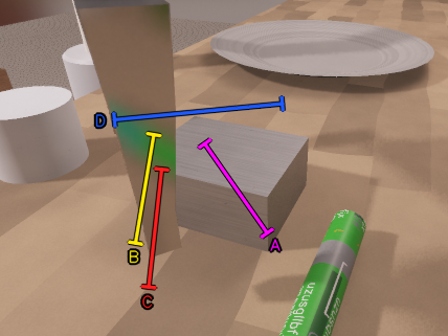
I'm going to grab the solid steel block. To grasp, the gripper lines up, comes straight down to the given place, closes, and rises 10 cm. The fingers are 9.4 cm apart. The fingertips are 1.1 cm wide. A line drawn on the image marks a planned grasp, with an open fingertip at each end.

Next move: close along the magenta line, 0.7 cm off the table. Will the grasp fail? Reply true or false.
true
